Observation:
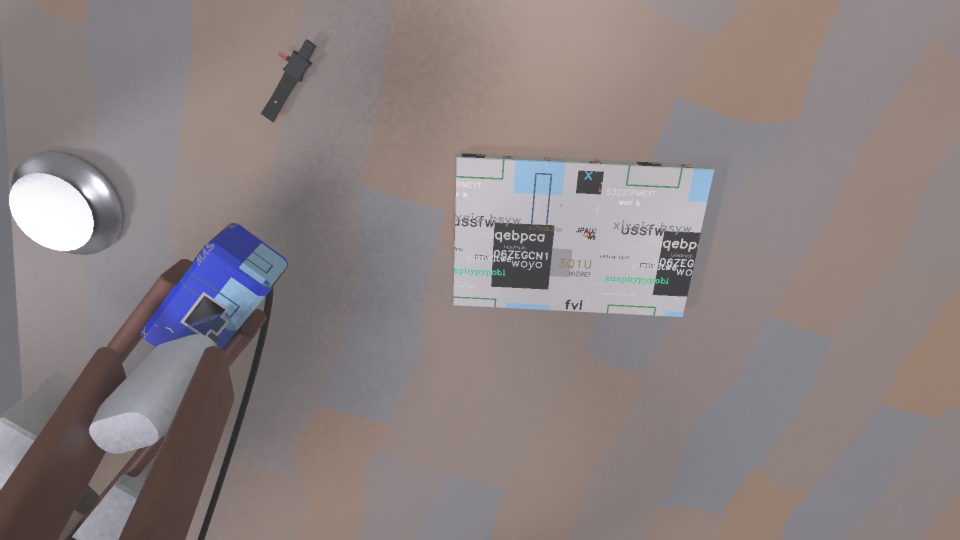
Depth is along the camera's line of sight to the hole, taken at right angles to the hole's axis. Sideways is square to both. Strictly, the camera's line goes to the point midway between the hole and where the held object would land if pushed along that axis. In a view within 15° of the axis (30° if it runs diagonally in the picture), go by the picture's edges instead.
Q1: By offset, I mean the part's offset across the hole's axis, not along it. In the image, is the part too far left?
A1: No
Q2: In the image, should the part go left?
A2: Yes
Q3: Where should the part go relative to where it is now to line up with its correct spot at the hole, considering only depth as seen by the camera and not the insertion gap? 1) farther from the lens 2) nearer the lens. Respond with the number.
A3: 1
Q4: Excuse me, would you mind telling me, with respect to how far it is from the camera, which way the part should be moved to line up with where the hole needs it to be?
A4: Farther from the camera
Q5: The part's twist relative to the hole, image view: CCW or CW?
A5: CW
